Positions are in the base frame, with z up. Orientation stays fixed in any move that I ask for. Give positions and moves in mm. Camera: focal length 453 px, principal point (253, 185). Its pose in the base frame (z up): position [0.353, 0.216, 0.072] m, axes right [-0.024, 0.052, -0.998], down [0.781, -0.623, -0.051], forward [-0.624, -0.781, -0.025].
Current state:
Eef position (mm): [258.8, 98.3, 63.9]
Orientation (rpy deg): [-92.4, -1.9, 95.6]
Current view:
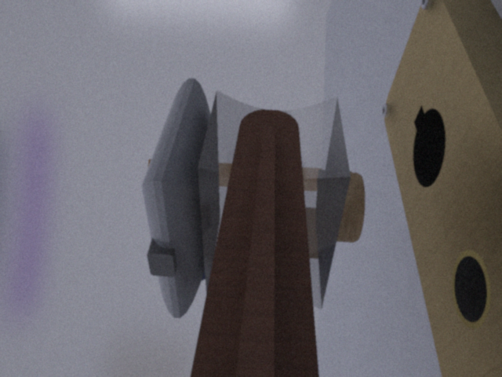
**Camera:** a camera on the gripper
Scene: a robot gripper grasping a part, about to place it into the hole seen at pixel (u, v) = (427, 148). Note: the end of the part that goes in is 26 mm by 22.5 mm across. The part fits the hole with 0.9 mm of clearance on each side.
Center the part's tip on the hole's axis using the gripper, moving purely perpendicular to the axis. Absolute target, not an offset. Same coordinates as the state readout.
[247.1, 115.1, 63.9]
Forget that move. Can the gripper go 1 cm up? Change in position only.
[0.0, 0.0, 10.0]
